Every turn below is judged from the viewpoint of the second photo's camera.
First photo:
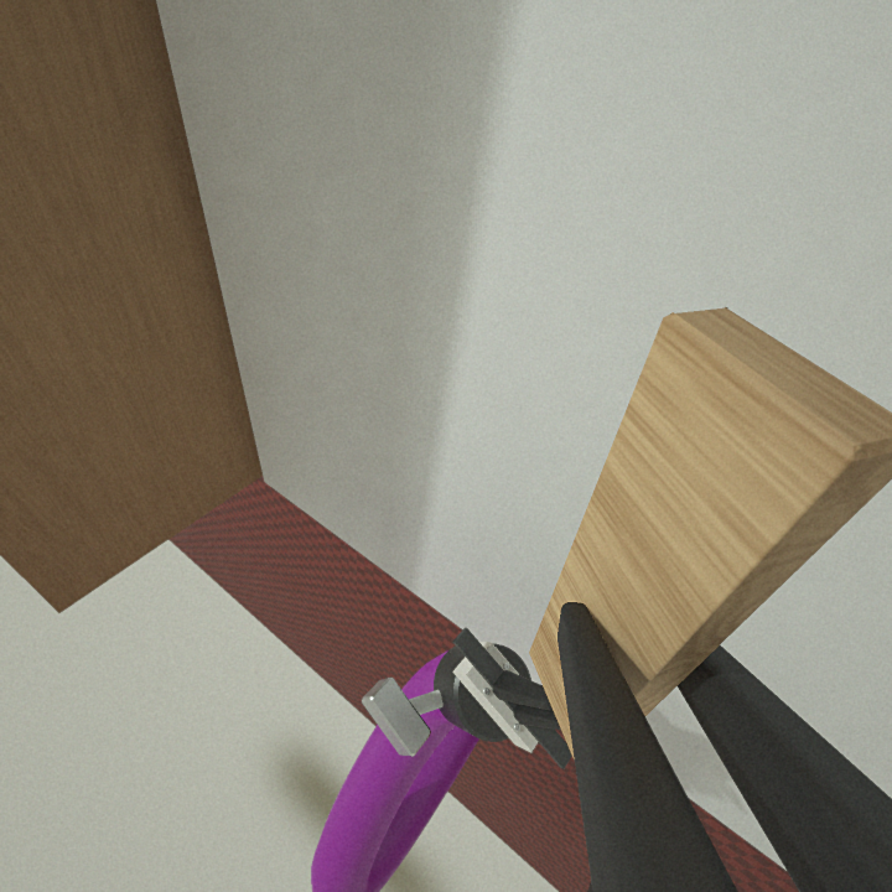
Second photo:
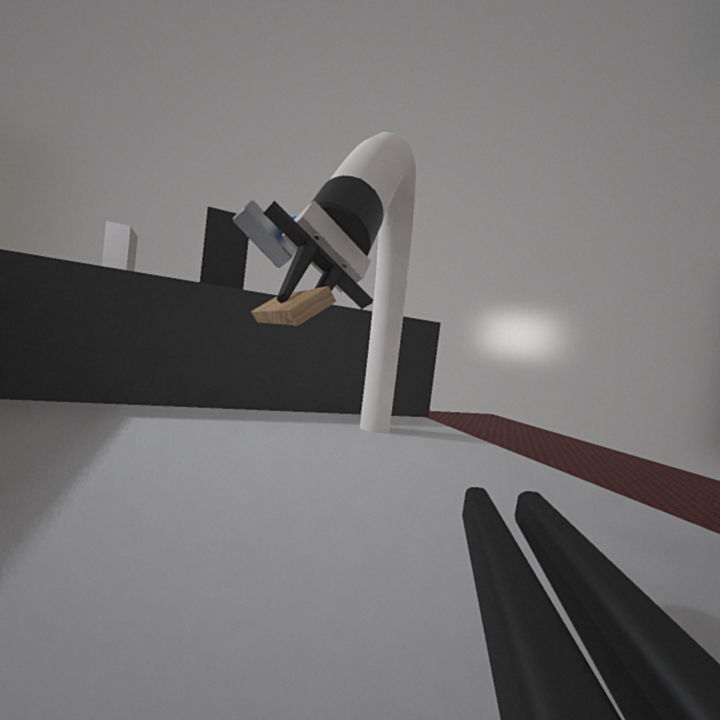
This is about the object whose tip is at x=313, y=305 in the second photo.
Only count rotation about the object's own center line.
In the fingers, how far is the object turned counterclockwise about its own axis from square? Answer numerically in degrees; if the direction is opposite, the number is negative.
-19.8
